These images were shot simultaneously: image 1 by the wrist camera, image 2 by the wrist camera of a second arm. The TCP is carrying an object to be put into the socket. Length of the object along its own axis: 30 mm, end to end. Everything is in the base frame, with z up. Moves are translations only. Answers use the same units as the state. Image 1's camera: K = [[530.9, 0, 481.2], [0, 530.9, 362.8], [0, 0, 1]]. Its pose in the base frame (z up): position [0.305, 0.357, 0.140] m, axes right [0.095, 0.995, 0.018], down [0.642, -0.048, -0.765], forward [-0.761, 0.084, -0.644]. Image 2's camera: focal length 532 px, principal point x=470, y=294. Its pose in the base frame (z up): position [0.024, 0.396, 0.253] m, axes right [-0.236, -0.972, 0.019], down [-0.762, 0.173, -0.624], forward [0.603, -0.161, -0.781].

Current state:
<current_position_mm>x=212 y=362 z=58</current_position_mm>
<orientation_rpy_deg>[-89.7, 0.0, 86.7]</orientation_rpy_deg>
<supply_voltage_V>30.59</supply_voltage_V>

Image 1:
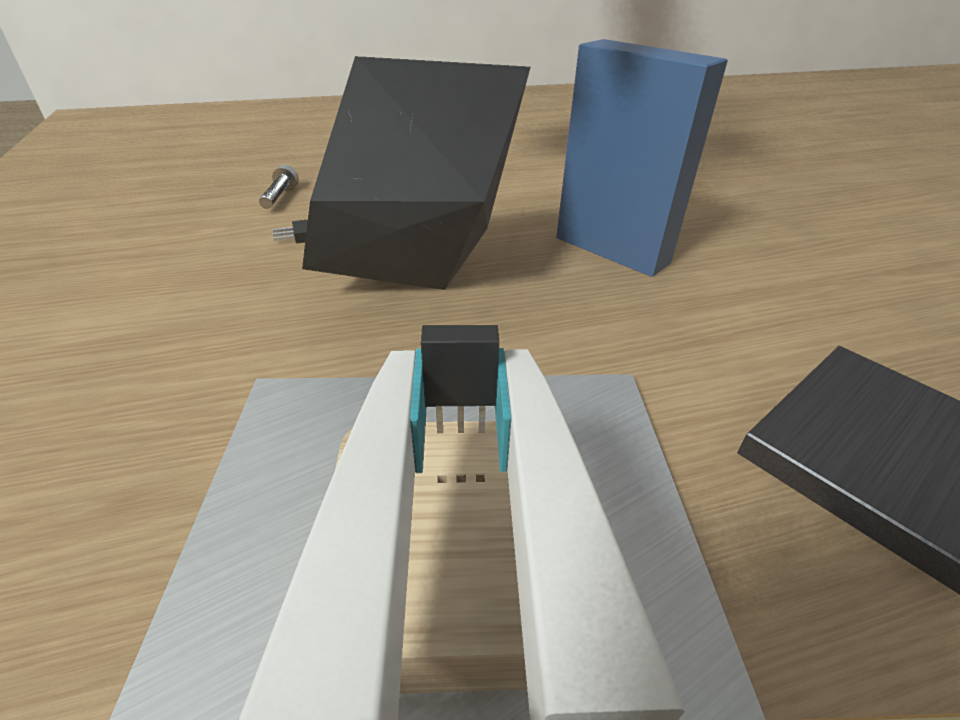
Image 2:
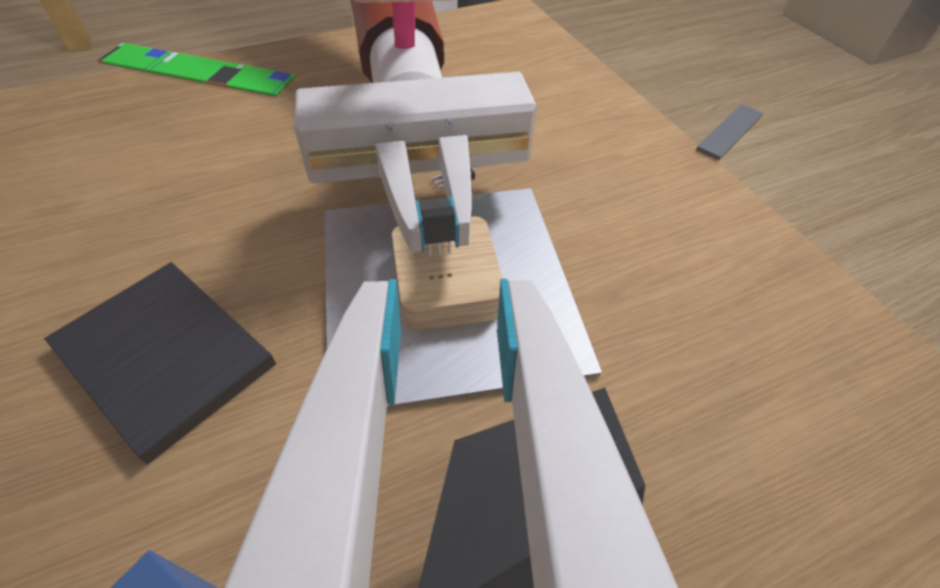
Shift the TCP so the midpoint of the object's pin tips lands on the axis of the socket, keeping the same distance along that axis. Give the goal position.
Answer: x=212 y=362 z=58
